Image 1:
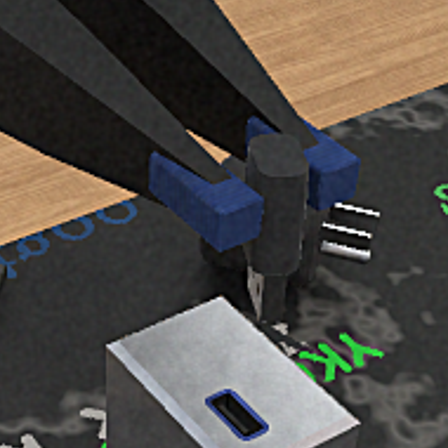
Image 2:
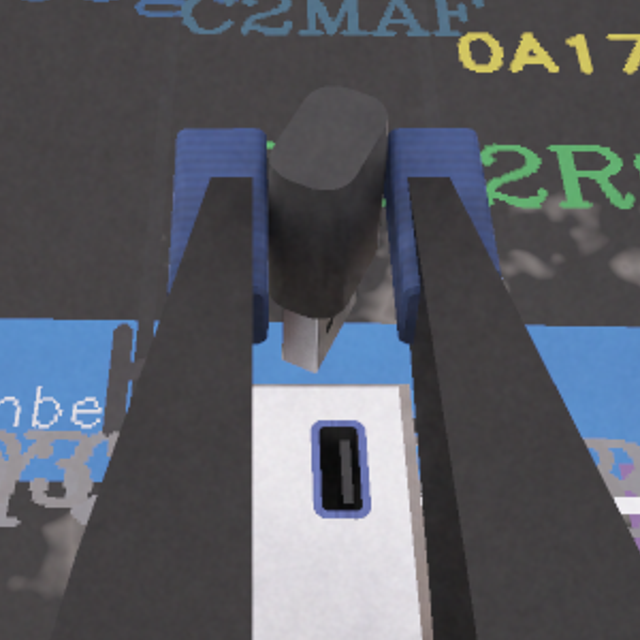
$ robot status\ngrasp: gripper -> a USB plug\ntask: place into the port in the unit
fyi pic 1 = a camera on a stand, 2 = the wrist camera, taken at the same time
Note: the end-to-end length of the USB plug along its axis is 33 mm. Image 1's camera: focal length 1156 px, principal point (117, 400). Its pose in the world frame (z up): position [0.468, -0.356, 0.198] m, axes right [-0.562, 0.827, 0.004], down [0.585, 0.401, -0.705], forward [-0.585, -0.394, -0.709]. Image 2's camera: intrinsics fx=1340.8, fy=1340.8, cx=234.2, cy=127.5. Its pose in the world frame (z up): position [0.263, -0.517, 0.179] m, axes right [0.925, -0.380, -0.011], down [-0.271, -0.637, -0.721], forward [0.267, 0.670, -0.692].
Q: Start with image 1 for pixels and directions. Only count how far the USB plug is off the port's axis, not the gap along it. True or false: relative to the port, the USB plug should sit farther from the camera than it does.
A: False

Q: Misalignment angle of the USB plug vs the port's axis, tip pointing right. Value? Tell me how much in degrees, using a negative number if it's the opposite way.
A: 1

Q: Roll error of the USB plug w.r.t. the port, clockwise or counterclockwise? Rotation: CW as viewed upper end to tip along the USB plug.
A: Clockwise

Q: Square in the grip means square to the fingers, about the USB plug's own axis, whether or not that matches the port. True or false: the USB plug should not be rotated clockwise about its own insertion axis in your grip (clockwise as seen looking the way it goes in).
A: True

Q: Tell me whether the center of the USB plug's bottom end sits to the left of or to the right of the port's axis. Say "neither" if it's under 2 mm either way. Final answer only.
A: Right

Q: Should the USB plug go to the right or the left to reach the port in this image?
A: The left

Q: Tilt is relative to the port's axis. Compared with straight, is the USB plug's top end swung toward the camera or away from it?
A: The top end is swung away from the camera.
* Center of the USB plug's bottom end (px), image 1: (264, 303)
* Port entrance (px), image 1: (236, 414)
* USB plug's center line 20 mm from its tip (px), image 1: (272, 217)
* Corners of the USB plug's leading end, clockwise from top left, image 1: (247, 285), (269, 283), (282, 321), (259, 323)
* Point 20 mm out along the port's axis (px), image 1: (244, 344)
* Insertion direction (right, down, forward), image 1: [0.00, 0.71, 0.71]
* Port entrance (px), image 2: (340, 467)
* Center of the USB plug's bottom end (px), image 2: (319, 329)
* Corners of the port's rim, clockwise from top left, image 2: (318, 427), (357, 427), (362, 511), (322, 510)
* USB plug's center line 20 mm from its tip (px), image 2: (325, 221)
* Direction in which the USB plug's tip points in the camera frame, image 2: [0.02, 0.69, 0.72]
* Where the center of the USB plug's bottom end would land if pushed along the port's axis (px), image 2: (312, 465)
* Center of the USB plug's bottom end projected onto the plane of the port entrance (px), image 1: (251, 408)
